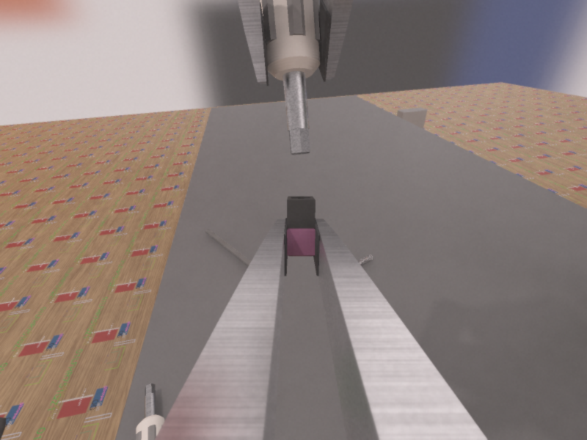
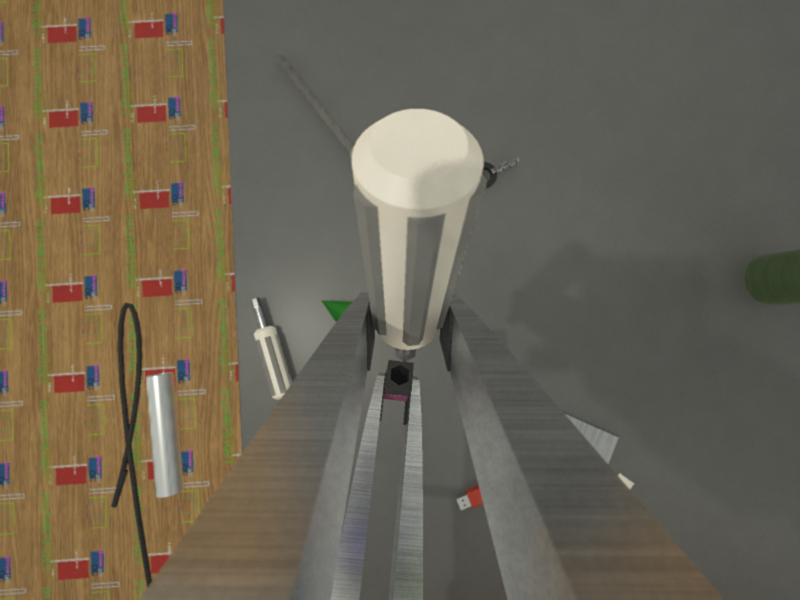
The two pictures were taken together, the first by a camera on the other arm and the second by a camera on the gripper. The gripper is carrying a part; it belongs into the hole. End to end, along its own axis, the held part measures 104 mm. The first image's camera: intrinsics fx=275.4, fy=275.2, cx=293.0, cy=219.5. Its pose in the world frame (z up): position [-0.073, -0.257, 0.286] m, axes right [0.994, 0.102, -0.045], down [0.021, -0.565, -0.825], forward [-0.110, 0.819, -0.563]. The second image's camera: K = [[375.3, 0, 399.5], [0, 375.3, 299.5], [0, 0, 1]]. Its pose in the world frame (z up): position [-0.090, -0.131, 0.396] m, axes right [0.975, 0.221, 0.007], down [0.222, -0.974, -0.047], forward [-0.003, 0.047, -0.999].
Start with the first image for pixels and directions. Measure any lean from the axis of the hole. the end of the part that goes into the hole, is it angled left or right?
right
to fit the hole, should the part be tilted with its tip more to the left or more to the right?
left
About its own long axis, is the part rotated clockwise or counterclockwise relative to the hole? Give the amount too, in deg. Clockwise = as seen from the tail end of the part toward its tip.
5° counterclockwise
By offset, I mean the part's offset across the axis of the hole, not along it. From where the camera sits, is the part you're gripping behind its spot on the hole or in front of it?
Behind
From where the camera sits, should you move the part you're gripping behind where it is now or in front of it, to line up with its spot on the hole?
In front
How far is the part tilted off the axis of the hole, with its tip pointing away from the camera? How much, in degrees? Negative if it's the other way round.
1
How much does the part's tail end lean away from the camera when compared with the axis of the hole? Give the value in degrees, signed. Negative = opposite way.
-1
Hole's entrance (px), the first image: (300, 197)
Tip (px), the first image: (300, 154)
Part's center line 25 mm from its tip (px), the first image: (295, 92)
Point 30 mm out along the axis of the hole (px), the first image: (301, 123)
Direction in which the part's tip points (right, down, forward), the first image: [0.09, 0.98, 0.19]
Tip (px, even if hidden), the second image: (405, 351)
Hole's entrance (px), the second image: (400, 374)
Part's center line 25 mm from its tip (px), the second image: (406, 328)
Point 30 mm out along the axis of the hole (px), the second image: (407, 353)
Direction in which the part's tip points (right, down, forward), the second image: [-0.01, 0.44, 0.90]
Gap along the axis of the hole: 0.018 m
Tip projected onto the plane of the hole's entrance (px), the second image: (400, 364)
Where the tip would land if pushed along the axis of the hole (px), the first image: (300, 196)
